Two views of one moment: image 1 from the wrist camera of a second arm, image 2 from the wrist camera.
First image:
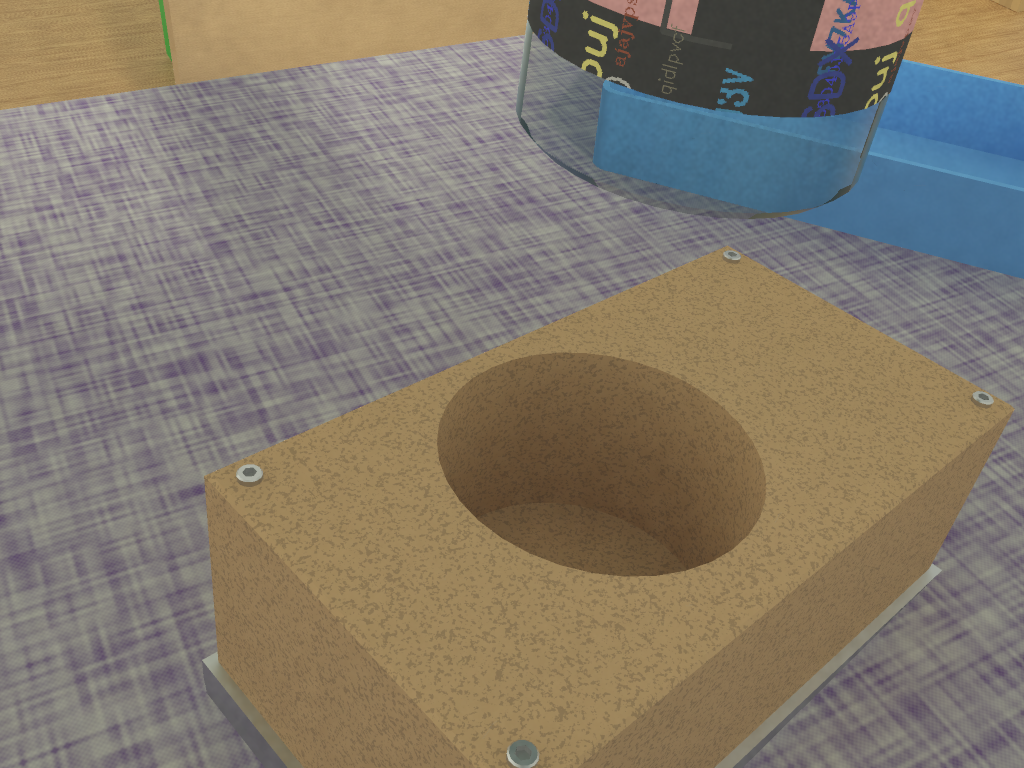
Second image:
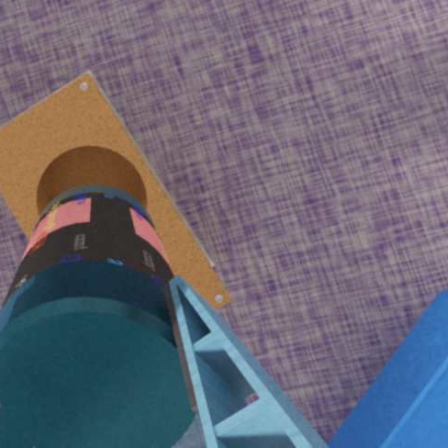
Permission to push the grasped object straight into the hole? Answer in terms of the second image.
Yes. It's lined up and straight, so slide it straight in.
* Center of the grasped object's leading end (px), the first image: (684, 139)
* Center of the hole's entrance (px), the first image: (602, 450)
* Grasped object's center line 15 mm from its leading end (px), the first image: (708, 43)
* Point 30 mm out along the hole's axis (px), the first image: (633, 318)
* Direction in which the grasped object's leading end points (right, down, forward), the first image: [-0.13, 0.79, 0.60]
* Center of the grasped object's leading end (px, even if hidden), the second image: (95, 244)
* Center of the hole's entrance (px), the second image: (90, 200)
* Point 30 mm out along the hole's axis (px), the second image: (90, 216)
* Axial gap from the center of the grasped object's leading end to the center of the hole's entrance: 61 mm
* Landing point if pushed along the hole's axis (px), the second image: (95, 205)
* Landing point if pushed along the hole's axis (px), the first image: (612, 440)

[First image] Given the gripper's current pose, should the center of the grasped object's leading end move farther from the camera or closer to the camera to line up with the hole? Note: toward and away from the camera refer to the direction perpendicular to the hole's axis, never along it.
Closer

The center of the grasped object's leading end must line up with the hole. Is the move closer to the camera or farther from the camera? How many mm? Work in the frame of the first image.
Closer, 4 mm
